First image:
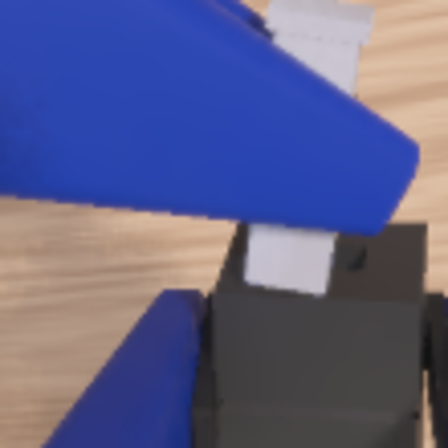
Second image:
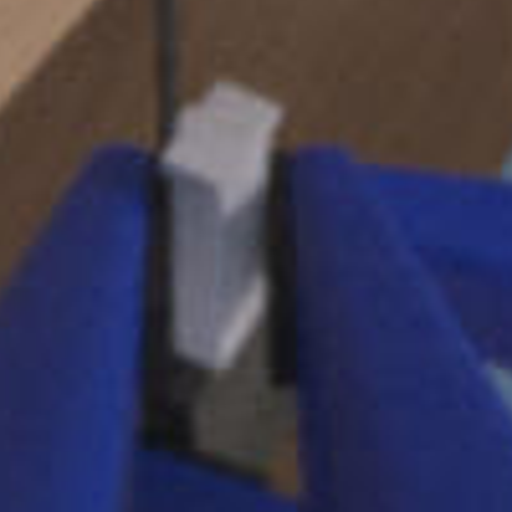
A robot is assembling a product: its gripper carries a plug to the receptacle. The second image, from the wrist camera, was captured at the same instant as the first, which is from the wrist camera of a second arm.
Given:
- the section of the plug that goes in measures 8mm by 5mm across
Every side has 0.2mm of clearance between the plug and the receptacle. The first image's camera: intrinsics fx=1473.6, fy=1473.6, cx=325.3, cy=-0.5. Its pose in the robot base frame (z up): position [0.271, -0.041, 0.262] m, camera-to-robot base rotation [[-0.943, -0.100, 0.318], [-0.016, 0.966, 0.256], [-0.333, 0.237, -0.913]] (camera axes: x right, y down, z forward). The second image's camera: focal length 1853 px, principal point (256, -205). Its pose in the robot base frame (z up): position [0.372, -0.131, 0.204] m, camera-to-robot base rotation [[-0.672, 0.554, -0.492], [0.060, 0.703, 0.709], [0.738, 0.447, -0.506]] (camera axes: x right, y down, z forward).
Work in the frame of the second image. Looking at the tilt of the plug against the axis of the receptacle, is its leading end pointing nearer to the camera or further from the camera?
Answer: Nearer

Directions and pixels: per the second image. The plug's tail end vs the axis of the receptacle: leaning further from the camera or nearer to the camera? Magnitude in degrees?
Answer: 7° further

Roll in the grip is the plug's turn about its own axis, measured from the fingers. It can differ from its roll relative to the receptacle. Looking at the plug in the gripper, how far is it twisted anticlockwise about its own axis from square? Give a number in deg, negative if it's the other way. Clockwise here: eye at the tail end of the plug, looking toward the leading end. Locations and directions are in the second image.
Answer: -30

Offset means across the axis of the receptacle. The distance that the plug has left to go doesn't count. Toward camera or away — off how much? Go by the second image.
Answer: 6.7 mm toward the camera.

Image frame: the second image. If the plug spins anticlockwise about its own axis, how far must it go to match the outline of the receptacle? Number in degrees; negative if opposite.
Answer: 0
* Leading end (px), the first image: (287, 278)
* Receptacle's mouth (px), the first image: (325, 256)
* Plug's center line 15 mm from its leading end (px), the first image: (305, 138)
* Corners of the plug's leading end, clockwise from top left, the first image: (251, 261), (330, 273), (324, 297), (243, 284)
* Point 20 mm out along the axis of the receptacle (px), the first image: (324, 74)
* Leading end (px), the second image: (219, 329)
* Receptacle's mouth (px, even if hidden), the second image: (166, 275)
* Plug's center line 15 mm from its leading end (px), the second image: (219, 229)
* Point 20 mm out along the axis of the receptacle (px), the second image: (153, 162)
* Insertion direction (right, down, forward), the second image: [0.02, 0.68, 0.74]
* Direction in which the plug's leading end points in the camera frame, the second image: [-0.02, 0.76, 0.65]
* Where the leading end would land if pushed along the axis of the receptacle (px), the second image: (219, 335)
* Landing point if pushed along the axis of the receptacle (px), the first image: (287, 290)

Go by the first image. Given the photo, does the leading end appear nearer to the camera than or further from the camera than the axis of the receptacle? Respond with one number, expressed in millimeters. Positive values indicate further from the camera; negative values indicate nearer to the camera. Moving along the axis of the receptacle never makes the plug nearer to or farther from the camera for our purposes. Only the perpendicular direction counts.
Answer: -7.0

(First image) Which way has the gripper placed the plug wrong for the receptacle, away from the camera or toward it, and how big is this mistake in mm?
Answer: Toward the camera, 7.0 mm.

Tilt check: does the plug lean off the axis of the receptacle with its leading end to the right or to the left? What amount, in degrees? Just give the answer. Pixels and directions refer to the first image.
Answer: 7° left
